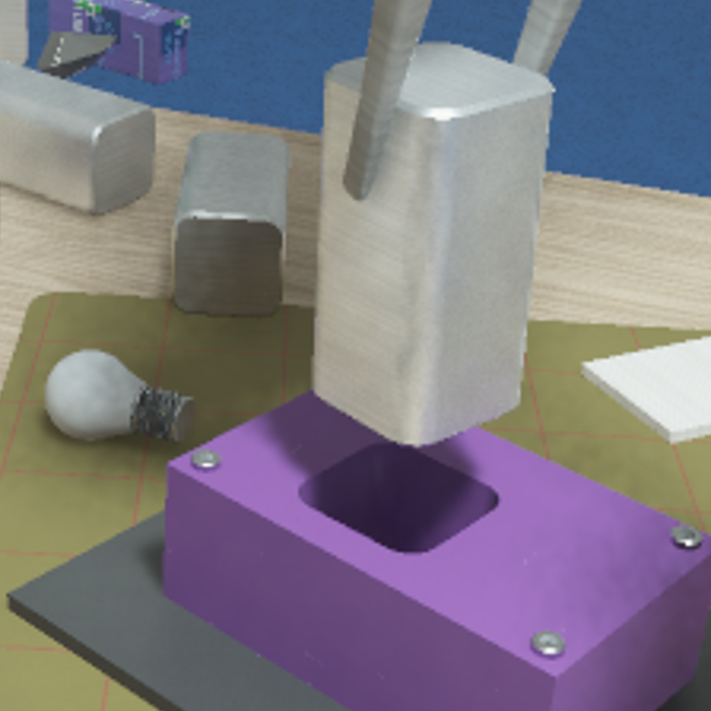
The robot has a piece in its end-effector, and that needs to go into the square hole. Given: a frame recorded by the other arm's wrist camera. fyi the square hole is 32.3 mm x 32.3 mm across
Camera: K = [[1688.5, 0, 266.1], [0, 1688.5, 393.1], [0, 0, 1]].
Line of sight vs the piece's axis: 61°
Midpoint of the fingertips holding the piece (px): [426, 176]
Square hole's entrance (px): [399, 495]
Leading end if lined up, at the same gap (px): [409, 398]
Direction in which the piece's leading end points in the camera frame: [-0.02, 0.88, 0.48]
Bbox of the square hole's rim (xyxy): [283, 435, 513, 562]
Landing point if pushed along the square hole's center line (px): [403, 494]
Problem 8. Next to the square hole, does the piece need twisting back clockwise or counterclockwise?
counterclockwise
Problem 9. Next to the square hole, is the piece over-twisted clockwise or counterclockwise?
clockwise
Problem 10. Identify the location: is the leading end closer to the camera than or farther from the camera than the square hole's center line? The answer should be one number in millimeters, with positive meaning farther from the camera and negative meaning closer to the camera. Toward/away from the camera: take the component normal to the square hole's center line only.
0.3
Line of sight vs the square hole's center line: 57°
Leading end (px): [414, 398]
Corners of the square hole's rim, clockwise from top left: [283, 493], [386, 435], [513, 497], [413, 562]
